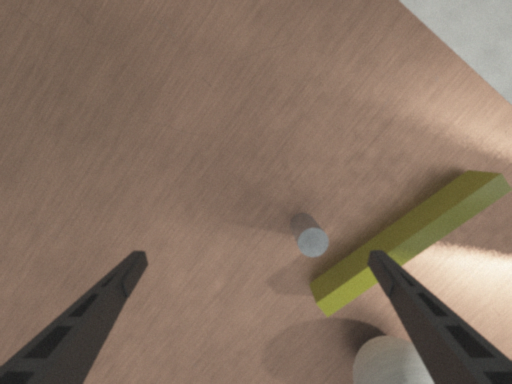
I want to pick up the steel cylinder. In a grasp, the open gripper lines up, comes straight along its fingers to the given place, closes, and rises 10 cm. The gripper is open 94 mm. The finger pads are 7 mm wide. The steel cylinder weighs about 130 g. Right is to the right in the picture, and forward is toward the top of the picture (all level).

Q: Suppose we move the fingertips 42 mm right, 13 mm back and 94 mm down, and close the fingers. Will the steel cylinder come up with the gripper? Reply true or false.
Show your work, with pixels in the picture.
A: Open fingertips: (251, 222) and (365, 221)
Their height above the table: 19 mm
Way in: clear.
The fingers overlap it by 25 mm from their tips.
Width at the pads: 21 mm
Once gripped, the pads press on it about 5° from head-on.
Weight: about 130 g
Center of mass: (307, 232)
The pads can hold that.
Answer: true

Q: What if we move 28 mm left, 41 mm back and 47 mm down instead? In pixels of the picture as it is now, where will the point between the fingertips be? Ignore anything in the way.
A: (213, 284)

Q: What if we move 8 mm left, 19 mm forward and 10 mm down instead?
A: (239, 207)

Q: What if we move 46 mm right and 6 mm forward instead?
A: (366, 243)

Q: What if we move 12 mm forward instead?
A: (257, 230)

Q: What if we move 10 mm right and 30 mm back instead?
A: (279, 320)

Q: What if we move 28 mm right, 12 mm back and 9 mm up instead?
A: (328, 294)

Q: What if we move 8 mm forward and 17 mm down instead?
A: (257, 226)

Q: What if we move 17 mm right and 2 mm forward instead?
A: (298, 252)
